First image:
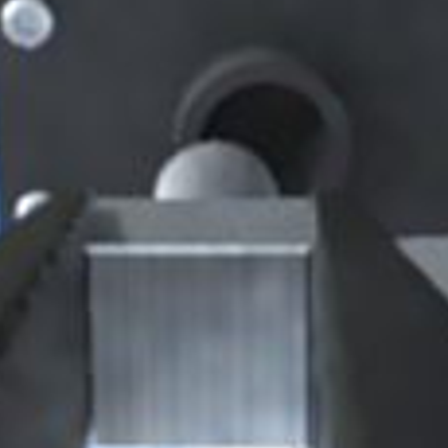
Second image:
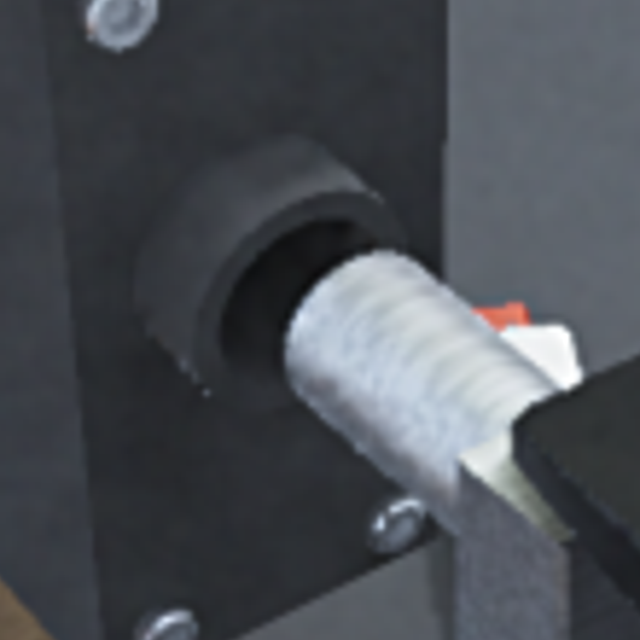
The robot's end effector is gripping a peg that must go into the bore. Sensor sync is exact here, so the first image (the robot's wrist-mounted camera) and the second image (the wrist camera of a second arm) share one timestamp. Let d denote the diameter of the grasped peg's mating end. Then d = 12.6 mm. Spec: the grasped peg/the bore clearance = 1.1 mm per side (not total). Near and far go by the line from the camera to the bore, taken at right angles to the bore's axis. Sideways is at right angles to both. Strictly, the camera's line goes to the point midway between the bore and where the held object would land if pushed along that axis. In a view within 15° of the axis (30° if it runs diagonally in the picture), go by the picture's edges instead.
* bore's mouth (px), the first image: [265, 145]
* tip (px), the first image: [216, 199]
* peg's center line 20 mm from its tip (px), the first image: [207, 275]
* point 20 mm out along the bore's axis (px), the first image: [276, 209]
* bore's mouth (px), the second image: [301, 302]
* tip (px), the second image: [359, 331]
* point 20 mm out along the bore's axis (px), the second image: [458, 452]
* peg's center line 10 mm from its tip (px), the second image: [440, 401]
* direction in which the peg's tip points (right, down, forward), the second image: [-0.60, -0.55, 0.58]
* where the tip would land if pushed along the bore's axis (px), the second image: [275, 252]
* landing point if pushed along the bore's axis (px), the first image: [213, 166]
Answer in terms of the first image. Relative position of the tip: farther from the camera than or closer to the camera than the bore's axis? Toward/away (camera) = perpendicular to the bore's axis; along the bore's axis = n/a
farther
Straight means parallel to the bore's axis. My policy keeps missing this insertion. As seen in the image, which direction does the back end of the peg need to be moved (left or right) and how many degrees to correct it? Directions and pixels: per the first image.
Right, 4 degrees
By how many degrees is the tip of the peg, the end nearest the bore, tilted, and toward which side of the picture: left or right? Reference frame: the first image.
4° to the right
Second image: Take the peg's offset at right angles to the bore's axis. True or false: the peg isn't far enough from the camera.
True
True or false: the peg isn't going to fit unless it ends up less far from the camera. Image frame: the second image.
False
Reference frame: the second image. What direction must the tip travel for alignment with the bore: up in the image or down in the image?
down
